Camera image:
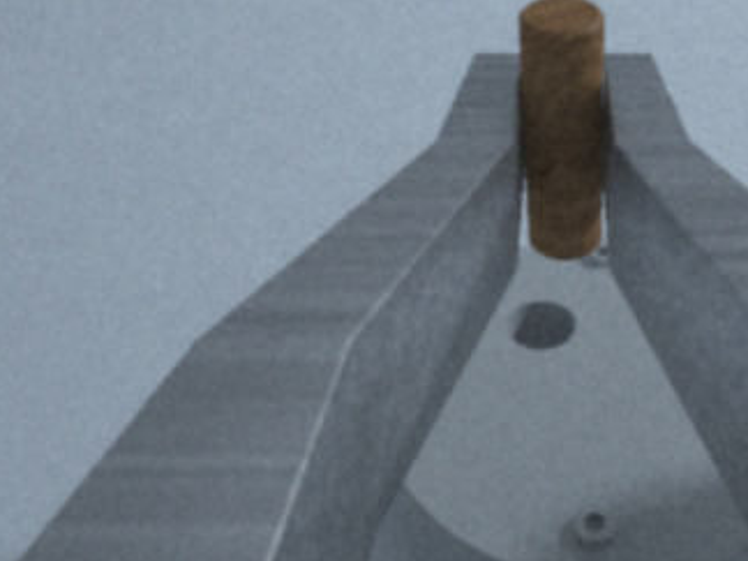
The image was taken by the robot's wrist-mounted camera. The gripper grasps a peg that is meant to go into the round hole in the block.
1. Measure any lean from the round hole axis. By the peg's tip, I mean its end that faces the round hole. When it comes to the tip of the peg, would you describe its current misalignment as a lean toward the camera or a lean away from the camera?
Away

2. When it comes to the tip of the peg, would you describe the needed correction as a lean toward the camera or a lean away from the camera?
Toward

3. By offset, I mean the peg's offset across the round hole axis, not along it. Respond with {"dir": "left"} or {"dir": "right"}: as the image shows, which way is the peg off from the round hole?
{"dir": "right"}

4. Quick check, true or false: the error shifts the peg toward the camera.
True

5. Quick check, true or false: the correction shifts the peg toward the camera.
False

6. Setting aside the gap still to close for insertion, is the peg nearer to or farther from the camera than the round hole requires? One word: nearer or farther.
nearer
